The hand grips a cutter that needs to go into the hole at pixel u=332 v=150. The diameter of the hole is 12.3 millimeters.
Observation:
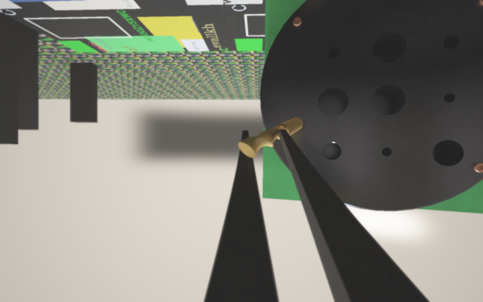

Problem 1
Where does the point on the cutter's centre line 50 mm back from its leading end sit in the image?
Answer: (275, 134)

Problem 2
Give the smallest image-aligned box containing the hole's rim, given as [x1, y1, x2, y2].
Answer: [323, 142, 340, 159]

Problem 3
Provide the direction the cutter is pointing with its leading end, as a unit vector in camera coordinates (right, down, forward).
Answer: [0.42, -0.22, 0.88]

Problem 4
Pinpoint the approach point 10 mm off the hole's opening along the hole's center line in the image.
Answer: (332, 151)

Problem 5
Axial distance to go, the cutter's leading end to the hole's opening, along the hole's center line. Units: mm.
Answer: Hard to tell from nearly end-on: about 0 to 16 mm. A side view would help.

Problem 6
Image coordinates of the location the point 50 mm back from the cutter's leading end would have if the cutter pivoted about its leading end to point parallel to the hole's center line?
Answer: (290, 115)

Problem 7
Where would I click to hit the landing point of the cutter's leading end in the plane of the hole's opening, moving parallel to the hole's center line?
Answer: (297, 124)

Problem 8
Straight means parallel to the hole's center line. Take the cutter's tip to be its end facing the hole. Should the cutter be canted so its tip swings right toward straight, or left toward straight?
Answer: Left

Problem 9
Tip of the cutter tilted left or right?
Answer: Right

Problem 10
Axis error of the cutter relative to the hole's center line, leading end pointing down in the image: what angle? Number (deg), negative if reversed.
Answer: -12

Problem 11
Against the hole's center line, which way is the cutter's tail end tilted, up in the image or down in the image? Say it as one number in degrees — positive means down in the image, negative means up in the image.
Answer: +12

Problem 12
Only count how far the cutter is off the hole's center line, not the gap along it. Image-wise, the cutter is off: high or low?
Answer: High

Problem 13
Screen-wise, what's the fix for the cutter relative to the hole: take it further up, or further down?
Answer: Take it further down on the screen.

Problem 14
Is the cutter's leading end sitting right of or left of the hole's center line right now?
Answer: Left

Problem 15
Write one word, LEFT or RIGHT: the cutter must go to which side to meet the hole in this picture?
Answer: RIGHT
